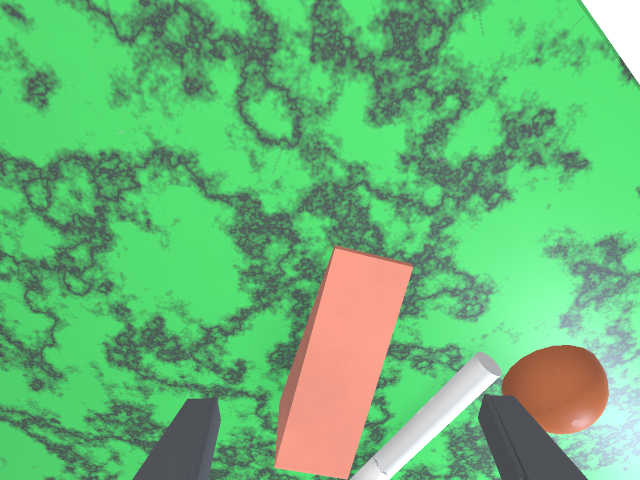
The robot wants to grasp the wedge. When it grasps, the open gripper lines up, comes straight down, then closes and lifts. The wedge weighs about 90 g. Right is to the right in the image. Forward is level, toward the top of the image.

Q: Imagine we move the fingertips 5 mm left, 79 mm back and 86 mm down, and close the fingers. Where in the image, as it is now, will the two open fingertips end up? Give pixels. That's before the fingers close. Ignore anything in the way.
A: (256, 375) and (391, 373)

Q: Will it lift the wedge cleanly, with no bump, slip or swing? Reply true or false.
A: true
